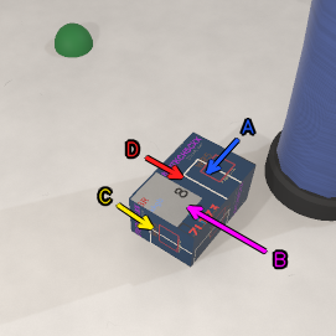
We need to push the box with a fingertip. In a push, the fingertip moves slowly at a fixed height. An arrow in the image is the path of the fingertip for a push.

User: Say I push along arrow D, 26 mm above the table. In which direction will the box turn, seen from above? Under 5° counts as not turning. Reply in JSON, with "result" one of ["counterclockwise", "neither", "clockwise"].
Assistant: {"result": "clockwise"}
